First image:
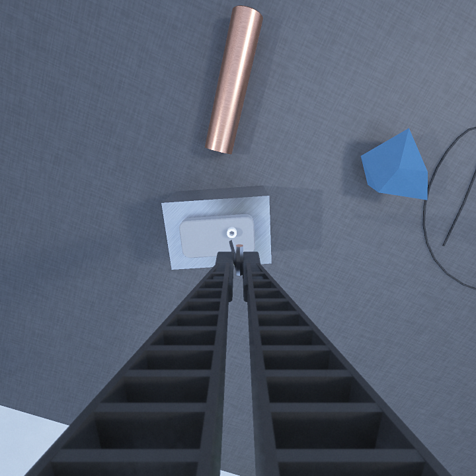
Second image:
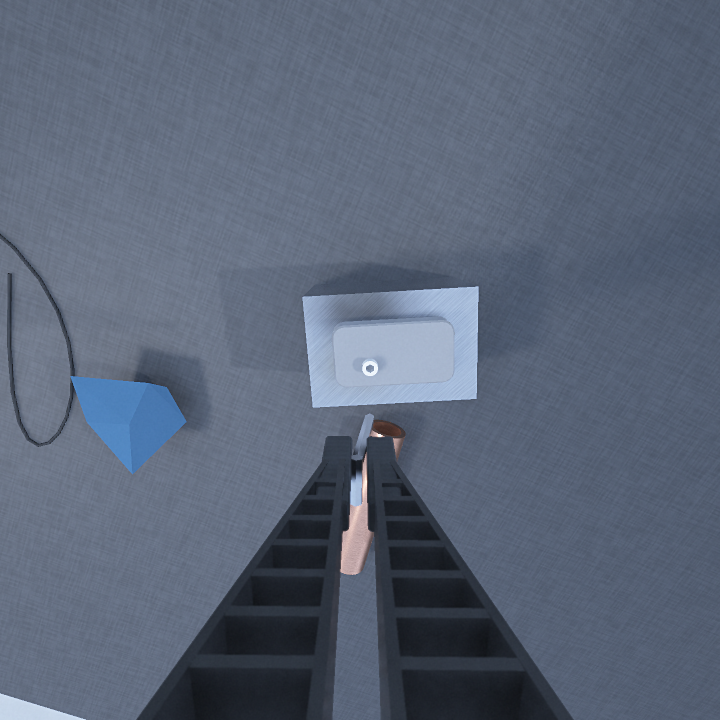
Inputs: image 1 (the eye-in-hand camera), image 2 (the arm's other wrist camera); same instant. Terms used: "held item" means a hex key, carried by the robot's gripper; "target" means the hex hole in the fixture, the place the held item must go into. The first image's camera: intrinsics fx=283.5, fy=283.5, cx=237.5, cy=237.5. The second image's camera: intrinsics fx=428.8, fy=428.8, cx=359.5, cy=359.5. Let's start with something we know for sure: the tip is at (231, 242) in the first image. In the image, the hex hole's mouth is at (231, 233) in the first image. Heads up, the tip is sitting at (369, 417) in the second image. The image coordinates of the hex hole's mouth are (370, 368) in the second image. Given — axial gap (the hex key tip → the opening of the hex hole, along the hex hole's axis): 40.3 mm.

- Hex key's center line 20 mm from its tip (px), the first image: (235, 256)
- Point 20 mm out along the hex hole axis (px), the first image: (231, 242)
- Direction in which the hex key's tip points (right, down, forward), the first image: [-0.12, -0.35, 0.93]
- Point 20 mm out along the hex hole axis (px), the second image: (371, 382)
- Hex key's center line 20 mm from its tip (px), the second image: (363, 439)
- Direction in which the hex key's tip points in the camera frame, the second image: [0.13, -0.23, 0.96]
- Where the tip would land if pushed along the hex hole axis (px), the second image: (368, 383)
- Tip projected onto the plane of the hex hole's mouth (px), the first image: (232, 224)
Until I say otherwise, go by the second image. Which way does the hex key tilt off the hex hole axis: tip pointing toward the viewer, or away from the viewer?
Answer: Away
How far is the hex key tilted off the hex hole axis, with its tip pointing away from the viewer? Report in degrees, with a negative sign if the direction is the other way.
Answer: 3
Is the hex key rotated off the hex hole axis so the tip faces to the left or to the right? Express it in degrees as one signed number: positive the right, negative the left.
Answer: 7
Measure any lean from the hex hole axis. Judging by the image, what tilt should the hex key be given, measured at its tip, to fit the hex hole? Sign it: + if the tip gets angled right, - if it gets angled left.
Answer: -7°
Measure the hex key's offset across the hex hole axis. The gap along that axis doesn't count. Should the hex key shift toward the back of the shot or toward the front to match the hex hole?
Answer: Toward the front
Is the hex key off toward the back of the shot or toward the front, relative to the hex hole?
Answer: Toward the back
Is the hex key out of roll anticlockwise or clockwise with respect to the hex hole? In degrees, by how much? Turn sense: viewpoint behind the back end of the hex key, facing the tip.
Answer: Hard to tell from this view: probably between 12° clockwise and 18° anticlockwise. A closer look or another angle would help.
